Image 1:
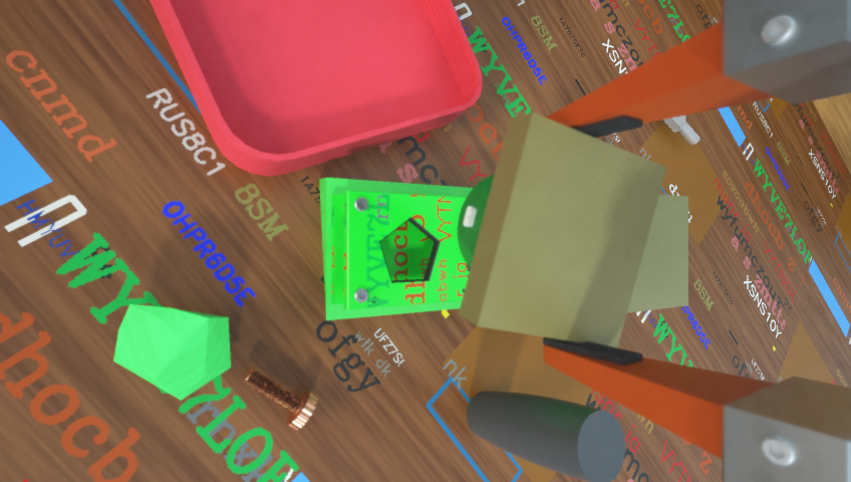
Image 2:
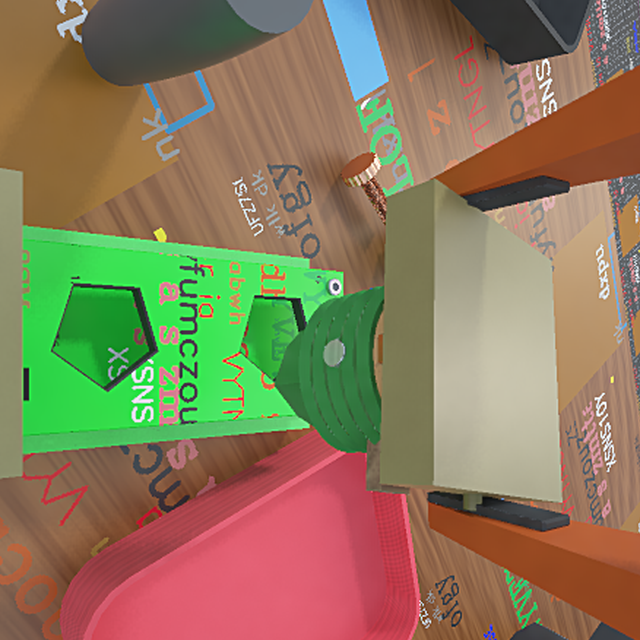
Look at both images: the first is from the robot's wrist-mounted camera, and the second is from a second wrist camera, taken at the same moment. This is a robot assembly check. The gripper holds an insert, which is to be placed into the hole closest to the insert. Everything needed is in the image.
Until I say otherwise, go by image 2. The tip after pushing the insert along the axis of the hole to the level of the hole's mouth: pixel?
(238, 377)

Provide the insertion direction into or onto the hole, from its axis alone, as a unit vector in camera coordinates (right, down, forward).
[-0.58, 0.00, 0.81]

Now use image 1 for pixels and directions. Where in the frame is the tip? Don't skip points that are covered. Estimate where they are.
(478, 222)

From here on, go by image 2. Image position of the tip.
(299, 380)

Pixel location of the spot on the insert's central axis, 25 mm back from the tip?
(377, 369)

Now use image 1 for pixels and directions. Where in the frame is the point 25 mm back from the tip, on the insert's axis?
(515, 229)

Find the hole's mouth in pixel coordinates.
(411, 252)

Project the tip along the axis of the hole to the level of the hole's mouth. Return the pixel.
(440, 224)

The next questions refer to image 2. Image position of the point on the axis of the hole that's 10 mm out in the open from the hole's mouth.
(298, 335)

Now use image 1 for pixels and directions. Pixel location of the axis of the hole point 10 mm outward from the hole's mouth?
(422, 253)

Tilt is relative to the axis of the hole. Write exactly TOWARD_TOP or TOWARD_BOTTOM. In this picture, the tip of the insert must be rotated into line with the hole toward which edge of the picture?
TOWARD_BOTTOM

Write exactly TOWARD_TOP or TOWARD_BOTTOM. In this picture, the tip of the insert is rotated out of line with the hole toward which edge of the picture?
TOWARD_TOP

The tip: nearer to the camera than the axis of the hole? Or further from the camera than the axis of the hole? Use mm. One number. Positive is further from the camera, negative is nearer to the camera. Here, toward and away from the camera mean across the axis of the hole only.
14.9

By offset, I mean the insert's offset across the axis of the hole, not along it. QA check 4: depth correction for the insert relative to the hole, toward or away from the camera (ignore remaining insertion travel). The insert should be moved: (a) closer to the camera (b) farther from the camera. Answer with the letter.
a

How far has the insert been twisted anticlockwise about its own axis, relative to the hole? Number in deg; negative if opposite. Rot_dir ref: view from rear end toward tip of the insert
-12

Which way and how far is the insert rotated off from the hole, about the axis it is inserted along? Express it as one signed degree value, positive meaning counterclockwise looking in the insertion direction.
-12°

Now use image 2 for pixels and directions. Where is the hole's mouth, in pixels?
(278, 336)

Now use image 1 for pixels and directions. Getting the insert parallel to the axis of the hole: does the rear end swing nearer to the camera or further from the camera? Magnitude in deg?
7° further
